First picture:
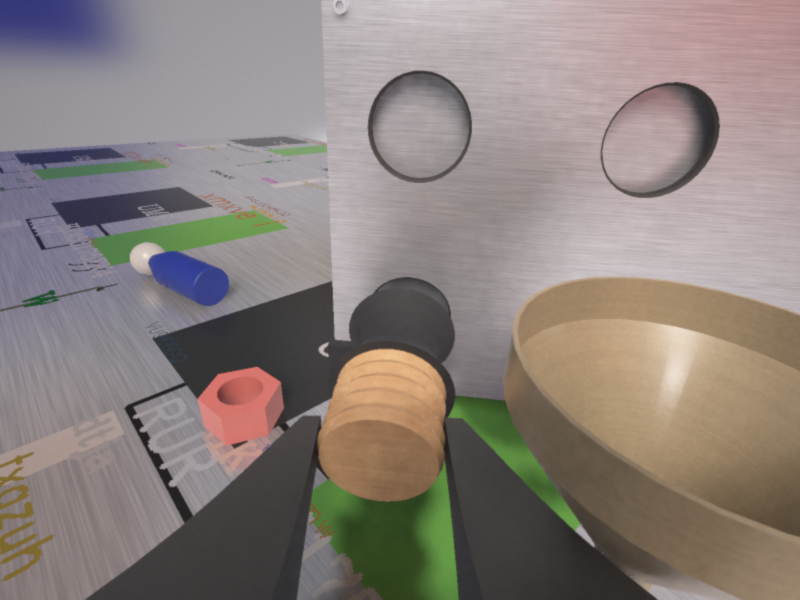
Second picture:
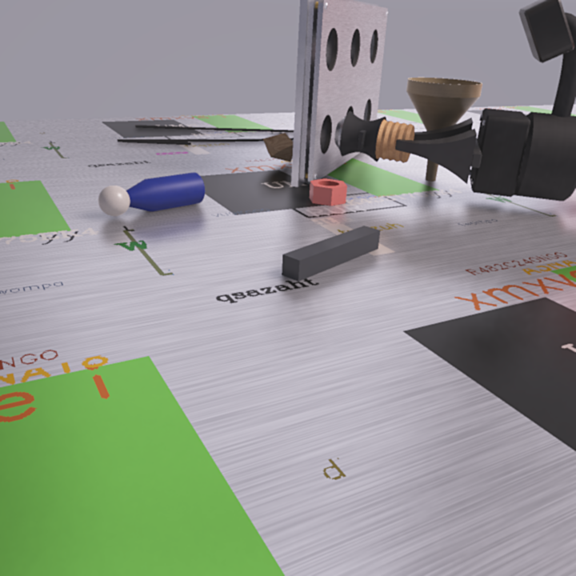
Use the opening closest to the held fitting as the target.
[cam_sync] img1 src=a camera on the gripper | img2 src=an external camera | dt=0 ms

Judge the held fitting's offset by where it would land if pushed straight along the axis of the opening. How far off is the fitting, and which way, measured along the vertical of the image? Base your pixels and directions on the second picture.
2.5 mm toward the top
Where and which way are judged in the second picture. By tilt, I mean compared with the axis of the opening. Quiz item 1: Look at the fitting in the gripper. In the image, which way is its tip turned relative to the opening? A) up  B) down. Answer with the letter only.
A
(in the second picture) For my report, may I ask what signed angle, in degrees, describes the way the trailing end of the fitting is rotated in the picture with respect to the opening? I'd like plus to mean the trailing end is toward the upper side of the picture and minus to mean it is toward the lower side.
-3°
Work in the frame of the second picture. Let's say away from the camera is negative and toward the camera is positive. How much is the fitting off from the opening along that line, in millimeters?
+1.4 mm
